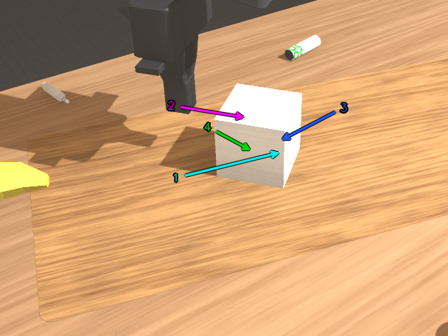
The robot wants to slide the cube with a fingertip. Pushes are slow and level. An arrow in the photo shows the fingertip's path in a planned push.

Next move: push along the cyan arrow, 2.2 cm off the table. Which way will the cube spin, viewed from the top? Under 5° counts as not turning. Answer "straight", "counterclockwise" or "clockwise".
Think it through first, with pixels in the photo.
The push goes from [185, 175] to [277, 153].
In the photo, it goes mostly right.
The center of mass is at [259, 134]. Projected to the push's height, it's at [259, 142].
The push's line passes below the center of mass.
Pushing right, below the center of mass, turns it counterclockwise.
Answer: counterclockwise
